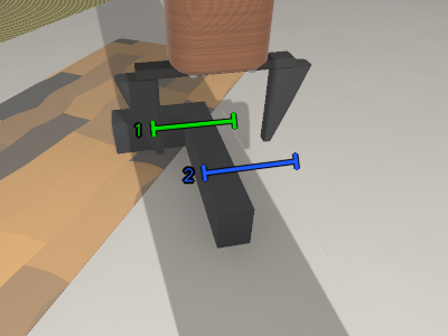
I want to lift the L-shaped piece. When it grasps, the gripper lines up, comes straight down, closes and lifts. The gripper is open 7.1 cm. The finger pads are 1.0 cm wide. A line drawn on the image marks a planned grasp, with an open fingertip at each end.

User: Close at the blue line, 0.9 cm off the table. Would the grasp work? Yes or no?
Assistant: No
